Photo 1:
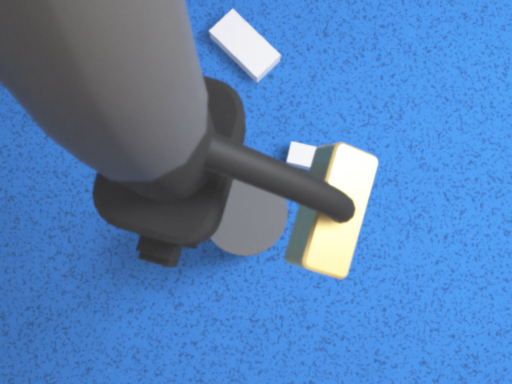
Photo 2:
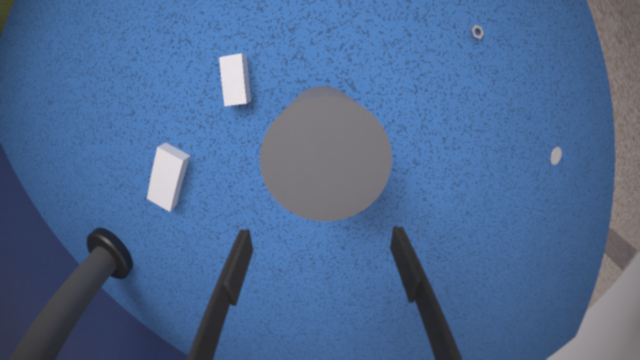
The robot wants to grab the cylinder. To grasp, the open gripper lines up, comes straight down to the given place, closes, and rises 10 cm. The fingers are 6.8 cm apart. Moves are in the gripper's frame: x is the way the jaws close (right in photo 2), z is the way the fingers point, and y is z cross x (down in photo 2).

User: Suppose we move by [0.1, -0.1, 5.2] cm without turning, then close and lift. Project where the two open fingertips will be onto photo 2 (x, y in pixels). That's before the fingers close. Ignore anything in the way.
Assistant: [270, 191] and [373, 189]

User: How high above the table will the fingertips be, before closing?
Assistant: 8.4 cm

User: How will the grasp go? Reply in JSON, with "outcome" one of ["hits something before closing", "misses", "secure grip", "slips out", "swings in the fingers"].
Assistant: {"outcome": "slips out"}

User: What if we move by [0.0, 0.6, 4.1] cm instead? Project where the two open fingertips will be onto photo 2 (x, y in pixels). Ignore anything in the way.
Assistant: [267, 209] and [374, 207]

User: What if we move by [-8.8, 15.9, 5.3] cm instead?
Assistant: [210, 323] and [270, 329]
